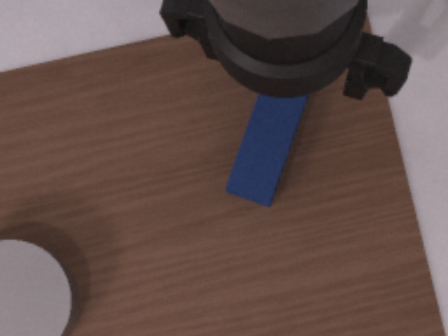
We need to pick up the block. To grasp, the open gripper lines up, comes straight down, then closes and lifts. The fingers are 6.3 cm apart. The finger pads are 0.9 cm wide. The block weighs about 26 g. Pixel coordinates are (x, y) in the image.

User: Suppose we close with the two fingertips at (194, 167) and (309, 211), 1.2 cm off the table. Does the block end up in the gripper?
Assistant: Yes.
